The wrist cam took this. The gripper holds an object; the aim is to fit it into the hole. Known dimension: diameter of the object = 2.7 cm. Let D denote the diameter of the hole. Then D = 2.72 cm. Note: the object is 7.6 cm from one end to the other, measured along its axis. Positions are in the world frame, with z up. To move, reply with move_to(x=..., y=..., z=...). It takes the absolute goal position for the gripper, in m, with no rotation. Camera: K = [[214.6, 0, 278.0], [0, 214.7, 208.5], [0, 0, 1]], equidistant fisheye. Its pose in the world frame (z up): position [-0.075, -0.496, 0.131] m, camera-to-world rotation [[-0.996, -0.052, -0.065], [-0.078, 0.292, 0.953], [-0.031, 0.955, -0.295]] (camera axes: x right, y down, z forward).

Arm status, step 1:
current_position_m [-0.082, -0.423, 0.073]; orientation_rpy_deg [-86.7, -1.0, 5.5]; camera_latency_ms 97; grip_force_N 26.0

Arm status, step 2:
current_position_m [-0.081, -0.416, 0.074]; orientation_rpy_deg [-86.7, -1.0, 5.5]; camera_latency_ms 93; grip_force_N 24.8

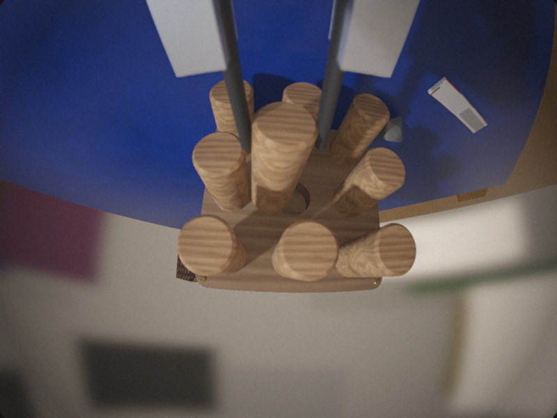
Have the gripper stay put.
move_to(x=-0.081, y=-0.416, z=0.074)

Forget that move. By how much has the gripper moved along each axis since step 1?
[0.001, 0.007, 0.001]

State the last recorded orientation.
[-86.7, -1.0, 5.5]

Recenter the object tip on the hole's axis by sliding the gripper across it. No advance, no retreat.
move_to(x=-0.097, y=-0.416, z=0.072)
